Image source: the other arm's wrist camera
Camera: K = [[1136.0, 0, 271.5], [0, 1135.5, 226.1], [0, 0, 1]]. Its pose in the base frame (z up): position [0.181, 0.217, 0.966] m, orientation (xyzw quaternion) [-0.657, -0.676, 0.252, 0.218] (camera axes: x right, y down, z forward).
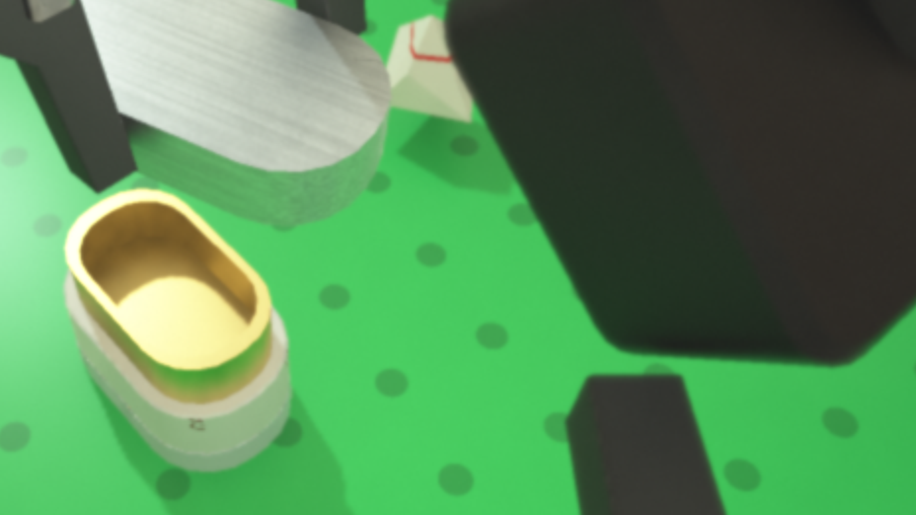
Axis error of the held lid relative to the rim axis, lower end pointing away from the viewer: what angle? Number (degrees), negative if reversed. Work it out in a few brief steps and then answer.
If it were straight, the held lid would be seen about 45° from end-on
It's seen about 42° from end-on
Its top leans 45 - 42 = 3° toward the viewer, so its lower end points away from the viewer
Final answer: 3

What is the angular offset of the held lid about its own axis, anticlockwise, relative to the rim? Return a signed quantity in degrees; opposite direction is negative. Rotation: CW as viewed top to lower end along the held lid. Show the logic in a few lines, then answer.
Across its lower end, its midline runs from (80, 61) to (370, 182)
Matched to the rim, that would run from (124, 28) to (328, 223)
So it's rolled about 23° anticlockwise
Final answer: 23

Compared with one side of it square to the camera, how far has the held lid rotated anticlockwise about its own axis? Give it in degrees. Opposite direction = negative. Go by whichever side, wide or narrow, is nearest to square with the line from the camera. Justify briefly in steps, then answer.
Across its lower end, its midline runs from (80, 61) to (370, 182)
Square to the camera, that would run from (52, 120) to (384, 118)
So it's rolled about 30° clockwise
Final answer: -30

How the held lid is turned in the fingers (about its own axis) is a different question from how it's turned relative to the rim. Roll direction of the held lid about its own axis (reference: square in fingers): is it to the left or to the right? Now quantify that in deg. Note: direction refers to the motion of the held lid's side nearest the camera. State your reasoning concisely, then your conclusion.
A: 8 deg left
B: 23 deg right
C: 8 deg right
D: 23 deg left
Across its lower end, its midline runs from (80, 61) to (370, 182)
Square in the fingers, that would run from (123, 28) to (328, 223)
So it's rolled about 23° to the right
Final answer: B

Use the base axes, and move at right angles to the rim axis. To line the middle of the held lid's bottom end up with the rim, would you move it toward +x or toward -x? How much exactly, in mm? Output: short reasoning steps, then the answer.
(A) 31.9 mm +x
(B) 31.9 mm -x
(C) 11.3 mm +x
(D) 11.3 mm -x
Move to the right ≈ -15.0 mm, along [-0.20, 0.98, 0.00]
Move away from the viewer ≈ 14.6 mm, along [-0.98, -0.20, 0.00]
x: -15.0 × -0.2 + 14.6 × -0.98 = -11.3 mm
Final answer: D

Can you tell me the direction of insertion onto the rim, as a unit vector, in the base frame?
[0.00, 0.00, -1.00]

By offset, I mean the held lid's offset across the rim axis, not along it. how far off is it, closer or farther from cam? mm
closer, 14.6 mm

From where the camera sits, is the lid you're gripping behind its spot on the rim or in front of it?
In front

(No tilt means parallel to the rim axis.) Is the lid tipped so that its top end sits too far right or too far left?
right

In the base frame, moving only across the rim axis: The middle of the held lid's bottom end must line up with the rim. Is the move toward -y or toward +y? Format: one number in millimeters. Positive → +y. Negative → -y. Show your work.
Move to the right ≈ -15.0 mm, along [-0.20, 0.98, 0.00]
Move away from the viewer ≈ 14.6 mm, along [-0.98, -0.20, 0.00]
y: -15.0 × 0.98 + 14.6 × -0.2 = -17.6 mm
Final answer: -17.6

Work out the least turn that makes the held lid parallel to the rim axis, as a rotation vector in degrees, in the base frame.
[4, -2, 0]

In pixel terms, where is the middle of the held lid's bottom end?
(219, 119)

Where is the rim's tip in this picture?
(166, 274)

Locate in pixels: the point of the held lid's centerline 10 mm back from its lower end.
(219, 79)

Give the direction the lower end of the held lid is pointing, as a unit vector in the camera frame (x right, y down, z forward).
[-0.03, 0.60, 0.80]

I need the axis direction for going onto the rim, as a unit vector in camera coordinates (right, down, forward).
[0.04, 0.63, 0.78]

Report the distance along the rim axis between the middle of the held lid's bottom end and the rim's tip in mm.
62.2 mm

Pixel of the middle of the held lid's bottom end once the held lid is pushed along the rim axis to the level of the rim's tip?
(239, 316)

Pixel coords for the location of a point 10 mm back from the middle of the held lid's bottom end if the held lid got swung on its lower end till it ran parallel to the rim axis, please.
(215, 78)
